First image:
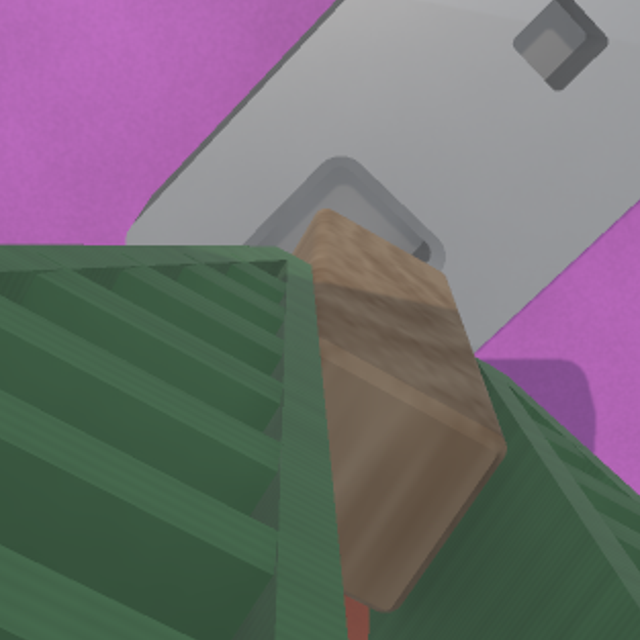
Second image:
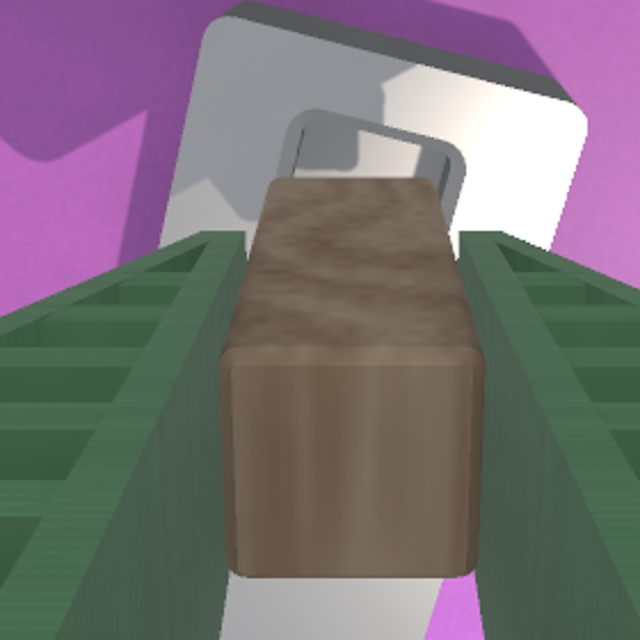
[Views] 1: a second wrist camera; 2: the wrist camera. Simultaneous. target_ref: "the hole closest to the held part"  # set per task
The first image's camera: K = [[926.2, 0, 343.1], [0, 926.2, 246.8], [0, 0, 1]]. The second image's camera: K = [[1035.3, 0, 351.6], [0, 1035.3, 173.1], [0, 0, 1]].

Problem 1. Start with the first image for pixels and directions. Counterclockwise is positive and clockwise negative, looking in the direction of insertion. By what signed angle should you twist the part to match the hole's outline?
-14.0°
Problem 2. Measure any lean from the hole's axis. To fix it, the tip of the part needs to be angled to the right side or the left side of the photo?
It needs to be angled to the left side.
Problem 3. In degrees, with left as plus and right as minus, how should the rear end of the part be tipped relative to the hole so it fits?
-2.2°
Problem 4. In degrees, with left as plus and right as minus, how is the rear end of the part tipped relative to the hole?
+2.2°
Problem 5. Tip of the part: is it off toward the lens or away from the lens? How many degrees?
Away from the lens, 1.6°
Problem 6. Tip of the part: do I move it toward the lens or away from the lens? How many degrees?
Toward the lens, 1.6°
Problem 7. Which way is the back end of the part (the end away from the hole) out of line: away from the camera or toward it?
Toward it
